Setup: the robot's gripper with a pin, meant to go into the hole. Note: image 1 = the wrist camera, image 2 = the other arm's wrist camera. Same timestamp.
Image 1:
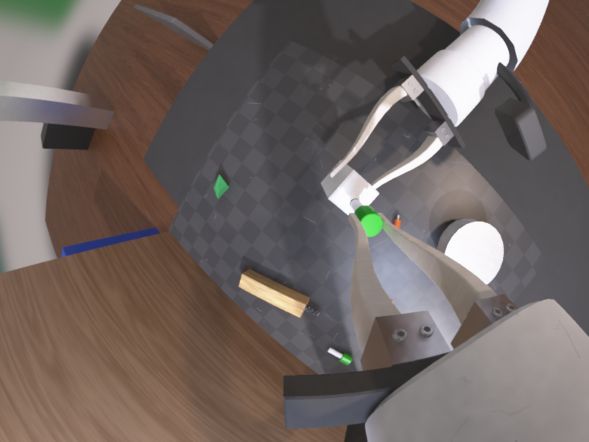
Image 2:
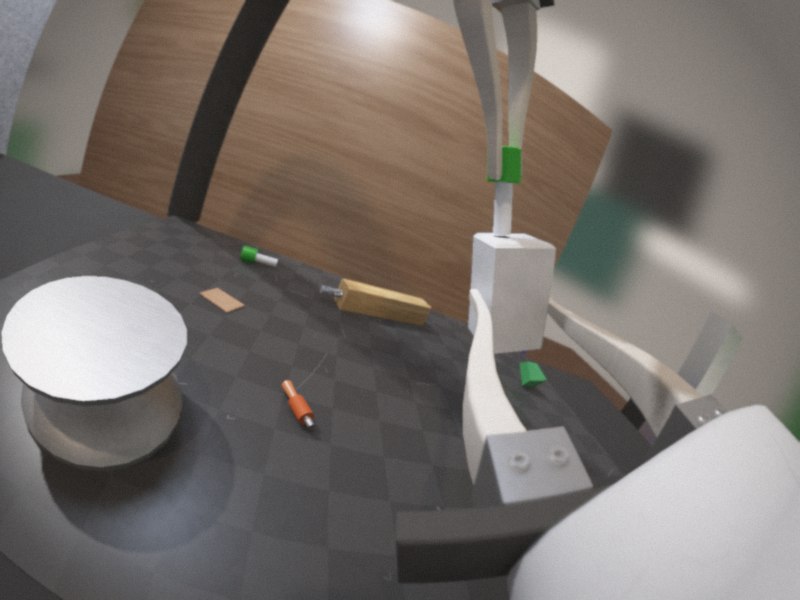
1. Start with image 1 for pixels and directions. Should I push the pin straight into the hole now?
Yes. It's lined up and straight, so push it straight in.
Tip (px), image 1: (355, 204)
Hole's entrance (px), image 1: (354, 203)
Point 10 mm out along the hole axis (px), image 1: (358, 208)
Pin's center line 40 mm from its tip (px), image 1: (371, 225)
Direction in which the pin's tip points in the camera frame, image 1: [-0.01, -0.40, 0.92]
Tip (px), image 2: (501, 233)
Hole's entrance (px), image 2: (501, 236)
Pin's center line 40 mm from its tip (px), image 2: (504, 148)
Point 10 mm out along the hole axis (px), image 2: (502, 215)
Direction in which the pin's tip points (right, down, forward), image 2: [0.01, 0.94, 0.35]
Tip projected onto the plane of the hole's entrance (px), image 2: (501, 236)
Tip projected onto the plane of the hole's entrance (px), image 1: (354, 203)
